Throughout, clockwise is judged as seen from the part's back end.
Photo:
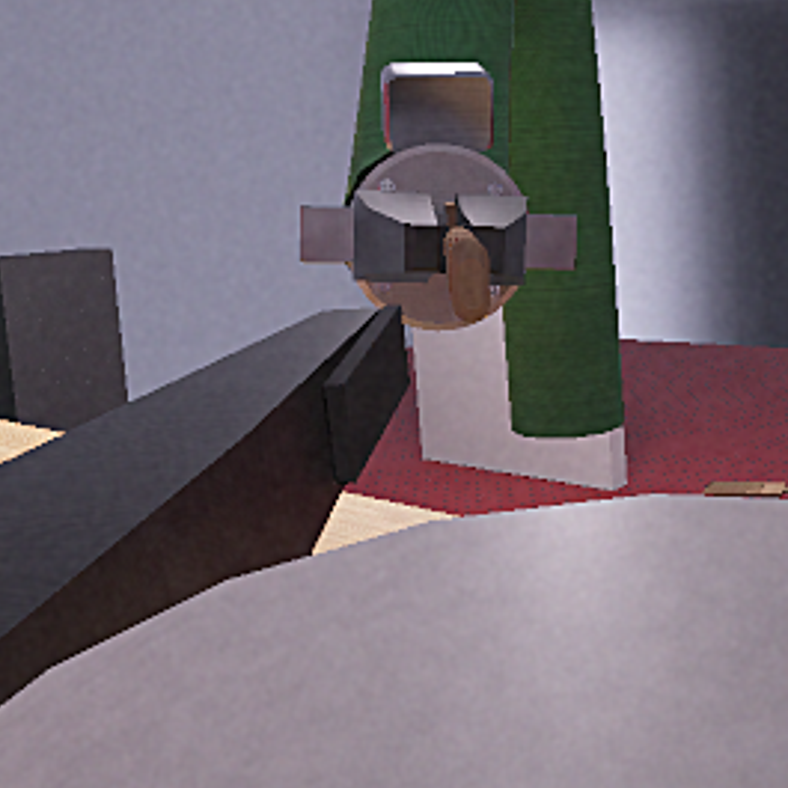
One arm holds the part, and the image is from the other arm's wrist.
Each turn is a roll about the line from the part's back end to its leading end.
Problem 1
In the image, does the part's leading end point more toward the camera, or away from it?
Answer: Toward
